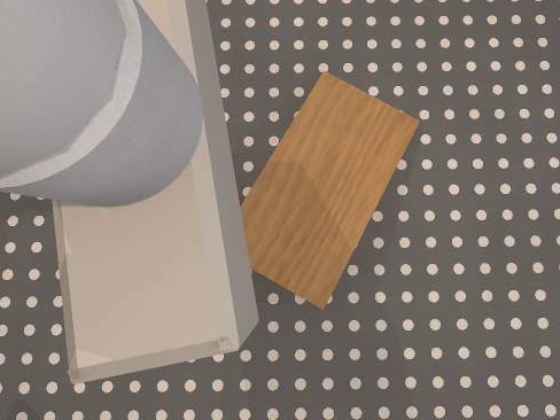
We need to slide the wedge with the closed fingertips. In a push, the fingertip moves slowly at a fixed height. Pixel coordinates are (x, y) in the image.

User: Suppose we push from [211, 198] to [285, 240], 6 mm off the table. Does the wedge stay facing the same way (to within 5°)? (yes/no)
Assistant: no
